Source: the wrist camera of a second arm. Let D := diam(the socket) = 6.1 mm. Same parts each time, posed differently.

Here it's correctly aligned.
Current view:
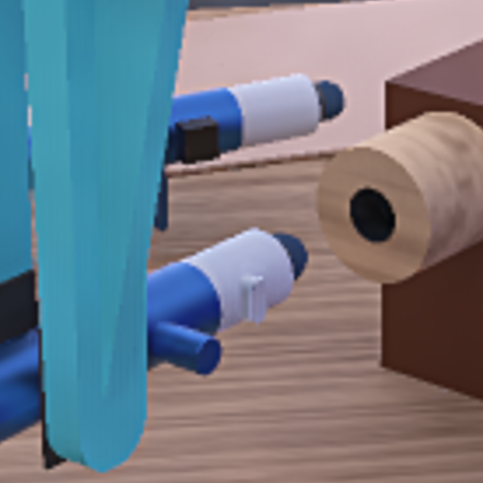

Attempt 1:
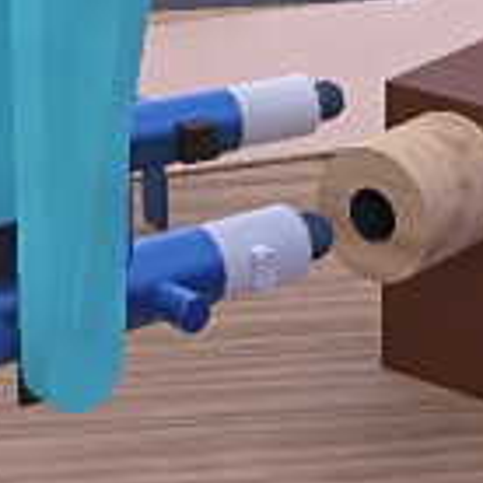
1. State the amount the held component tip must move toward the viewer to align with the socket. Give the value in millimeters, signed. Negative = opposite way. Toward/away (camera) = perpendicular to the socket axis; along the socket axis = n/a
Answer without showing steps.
1
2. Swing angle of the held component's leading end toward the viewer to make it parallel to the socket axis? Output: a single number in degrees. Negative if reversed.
-7.7
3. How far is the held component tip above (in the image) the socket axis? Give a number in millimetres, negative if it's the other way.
1
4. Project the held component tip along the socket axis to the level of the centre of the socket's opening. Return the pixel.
[362, 213]

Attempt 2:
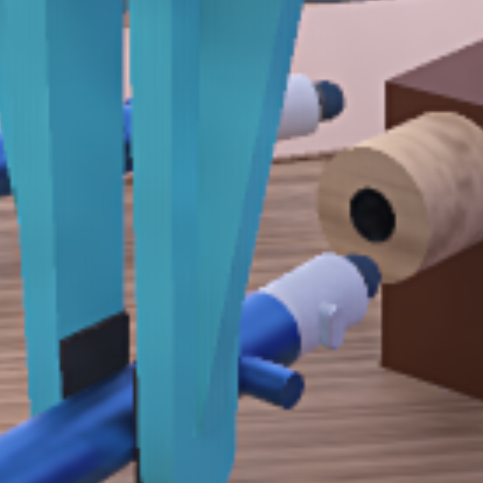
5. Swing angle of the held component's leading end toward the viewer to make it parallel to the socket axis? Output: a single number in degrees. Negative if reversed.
-1.7
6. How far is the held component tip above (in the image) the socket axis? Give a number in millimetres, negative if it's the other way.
-5
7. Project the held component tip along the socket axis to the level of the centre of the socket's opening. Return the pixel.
[392, 259]

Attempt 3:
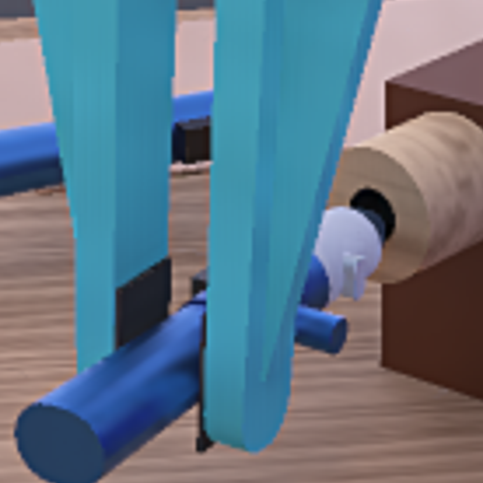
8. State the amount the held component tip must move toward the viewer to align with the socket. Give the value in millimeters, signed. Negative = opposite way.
1
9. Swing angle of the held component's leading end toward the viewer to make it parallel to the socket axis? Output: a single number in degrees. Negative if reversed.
7.8
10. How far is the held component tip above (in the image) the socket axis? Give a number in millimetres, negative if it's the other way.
-1
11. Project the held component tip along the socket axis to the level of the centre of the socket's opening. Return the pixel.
[371, 226]

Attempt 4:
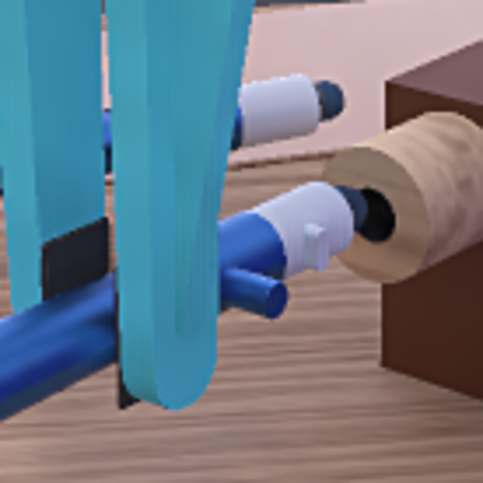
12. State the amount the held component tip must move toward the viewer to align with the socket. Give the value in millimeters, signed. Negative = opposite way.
1
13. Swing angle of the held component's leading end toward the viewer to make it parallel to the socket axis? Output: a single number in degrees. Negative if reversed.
0.0
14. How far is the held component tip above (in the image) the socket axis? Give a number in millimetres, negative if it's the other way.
2
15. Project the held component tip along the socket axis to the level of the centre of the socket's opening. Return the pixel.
[358, 202]

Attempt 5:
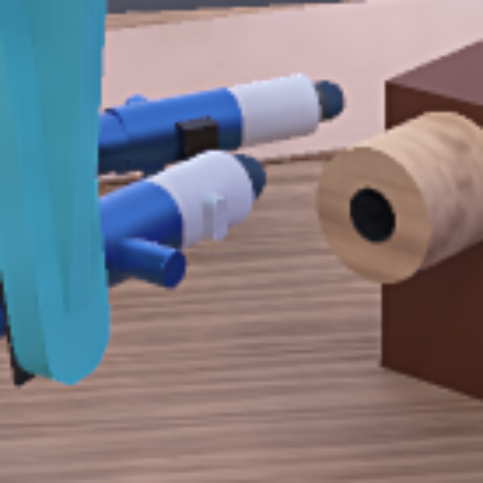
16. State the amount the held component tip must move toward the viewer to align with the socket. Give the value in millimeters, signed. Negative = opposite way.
4
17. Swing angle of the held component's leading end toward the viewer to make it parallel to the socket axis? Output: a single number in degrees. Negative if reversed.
1.7
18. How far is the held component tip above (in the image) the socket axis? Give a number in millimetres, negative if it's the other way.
9
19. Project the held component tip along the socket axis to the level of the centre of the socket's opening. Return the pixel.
[313, 147]

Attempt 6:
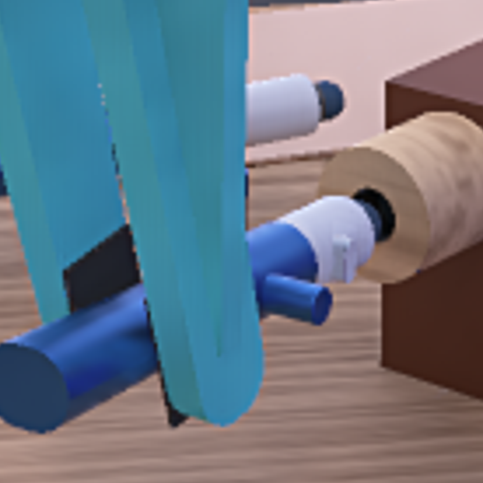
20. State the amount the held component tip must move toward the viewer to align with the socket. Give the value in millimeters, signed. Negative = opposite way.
-2
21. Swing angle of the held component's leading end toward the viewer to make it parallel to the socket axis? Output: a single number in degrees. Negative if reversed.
8.1
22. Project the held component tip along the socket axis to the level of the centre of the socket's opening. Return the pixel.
[382, 213]

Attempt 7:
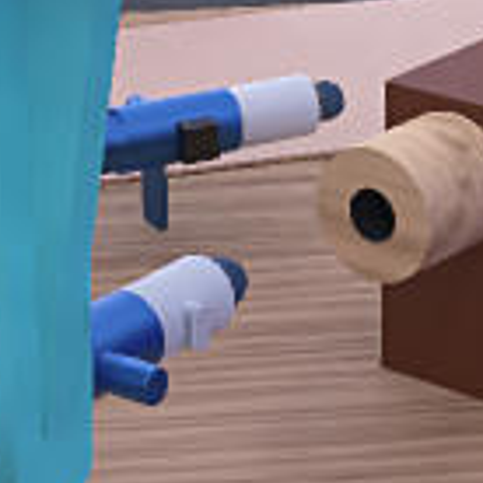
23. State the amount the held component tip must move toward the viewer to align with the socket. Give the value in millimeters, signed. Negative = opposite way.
1
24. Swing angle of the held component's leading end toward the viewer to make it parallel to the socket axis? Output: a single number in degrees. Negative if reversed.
2.5
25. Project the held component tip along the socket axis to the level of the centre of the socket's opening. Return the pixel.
[362, 215]
